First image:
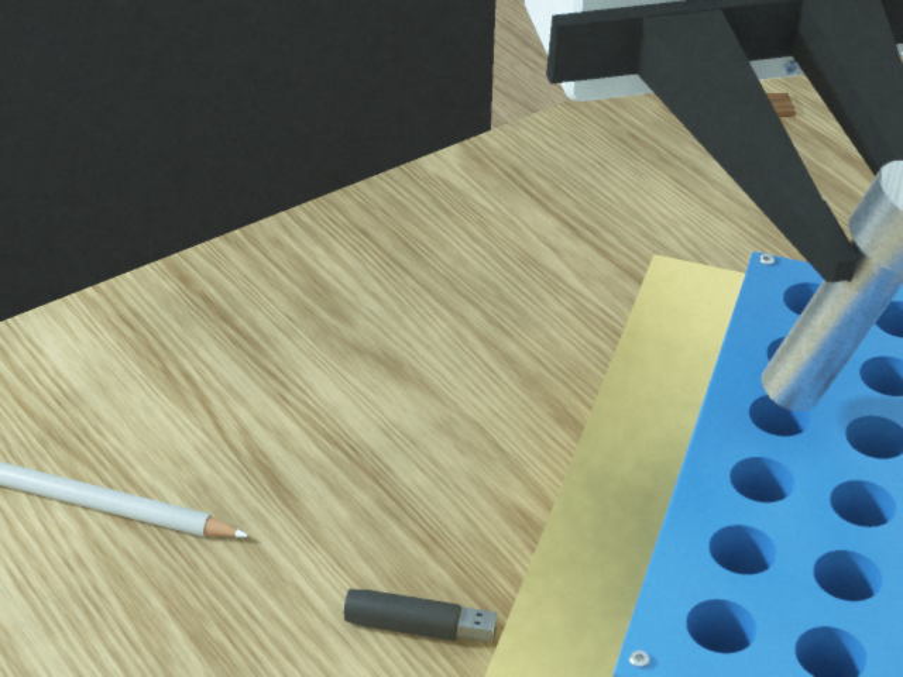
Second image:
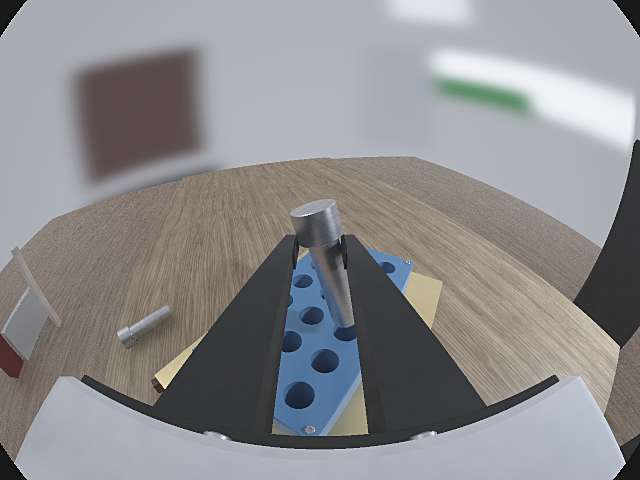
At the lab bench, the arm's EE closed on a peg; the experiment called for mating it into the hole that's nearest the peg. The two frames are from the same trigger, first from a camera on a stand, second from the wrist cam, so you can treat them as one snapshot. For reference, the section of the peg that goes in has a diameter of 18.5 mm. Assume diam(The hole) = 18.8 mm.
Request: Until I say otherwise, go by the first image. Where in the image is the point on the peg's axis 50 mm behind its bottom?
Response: [867, 275]

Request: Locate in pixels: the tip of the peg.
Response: [787, 392]

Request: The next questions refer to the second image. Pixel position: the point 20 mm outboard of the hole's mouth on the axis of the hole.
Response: [348, 312]

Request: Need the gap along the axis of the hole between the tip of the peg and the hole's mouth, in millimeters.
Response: 10.6 mm

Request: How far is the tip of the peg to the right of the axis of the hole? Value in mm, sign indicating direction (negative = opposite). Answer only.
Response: -0.3

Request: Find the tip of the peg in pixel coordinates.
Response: [346, 319]

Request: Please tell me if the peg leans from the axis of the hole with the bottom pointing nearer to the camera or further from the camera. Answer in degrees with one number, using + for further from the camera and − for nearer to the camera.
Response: -6

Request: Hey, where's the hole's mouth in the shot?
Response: [345, 330]

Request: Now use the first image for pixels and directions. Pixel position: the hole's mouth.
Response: [780, 414]

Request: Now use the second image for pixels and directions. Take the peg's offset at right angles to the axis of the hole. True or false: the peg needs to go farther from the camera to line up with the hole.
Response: False

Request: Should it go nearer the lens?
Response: Yes

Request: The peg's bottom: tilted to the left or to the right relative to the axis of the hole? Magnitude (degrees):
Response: Right, 17 deg

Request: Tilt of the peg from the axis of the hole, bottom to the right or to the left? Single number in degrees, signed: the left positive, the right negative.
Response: -17

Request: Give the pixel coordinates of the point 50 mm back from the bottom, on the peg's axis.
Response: [327, 257]

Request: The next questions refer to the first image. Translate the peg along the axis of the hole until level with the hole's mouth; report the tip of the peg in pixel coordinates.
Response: [782, 418]

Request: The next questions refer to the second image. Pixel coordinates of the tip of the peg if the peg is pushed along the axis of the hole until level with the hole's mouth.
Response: [345, 329]
